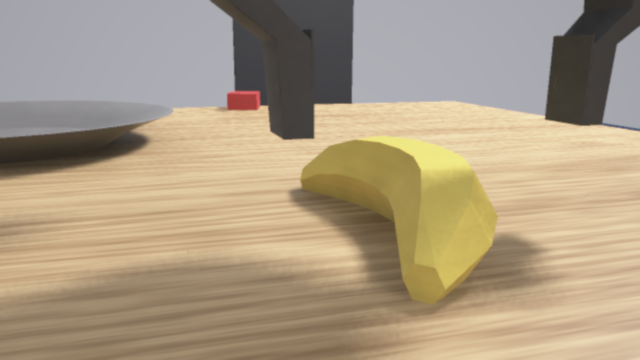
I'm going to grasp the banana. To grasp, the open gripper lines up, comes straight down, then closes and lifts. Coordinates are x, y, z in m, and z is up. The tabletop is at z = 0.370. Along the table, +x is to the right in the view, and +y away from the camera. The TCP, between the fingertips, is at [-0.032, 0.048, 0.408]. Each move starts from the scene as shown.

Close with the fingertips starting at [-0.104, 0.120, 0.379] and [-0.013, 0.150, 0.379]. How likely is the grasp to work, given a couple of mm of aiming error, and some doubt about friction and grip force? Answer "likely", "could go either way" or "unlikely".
unlikely

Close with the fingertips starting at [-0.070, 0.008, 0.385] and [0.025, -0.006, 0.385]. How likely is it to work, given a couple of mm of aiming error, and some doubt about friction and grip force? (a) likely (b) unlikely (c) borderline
b

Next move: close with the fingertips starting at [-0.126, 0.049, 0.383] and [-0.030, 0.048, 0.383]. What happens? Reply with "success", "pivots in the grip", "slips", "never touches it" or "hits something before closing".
hits something before closing

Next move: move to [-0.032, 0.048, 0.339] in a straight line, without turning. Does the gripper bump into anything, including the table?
Yes

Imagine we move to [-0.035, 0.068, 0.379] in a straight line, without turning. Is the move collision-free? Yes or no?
Yes

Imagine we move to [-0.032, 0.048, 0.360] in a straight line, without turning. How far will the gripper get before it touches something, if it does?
About 0.039 m

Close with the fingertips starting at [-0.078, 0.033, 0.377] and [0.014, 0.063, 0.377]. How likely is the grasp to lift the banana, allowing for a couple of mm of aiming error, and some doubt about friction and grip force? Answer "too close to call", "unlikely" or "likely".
likely

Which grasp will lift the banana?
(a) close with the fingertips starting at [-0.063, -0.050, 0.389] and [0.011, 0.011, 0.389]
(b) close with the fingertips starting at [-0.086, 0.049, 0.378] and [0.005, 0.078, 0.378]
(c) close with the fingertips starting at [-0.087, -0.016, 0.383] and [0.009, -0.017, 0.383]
(b)

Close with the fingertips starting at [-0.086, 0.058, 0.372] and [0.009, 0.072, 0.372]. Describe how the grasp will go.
It's held firmly, and lifts cleanly.

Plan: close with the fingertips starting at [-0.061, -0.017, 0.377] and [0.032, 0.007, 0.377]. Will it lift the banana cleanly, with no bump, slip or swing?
No

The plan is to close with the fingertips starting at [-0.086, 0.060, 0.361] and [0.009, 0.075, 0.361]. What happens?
A finger hits the table on the way in.
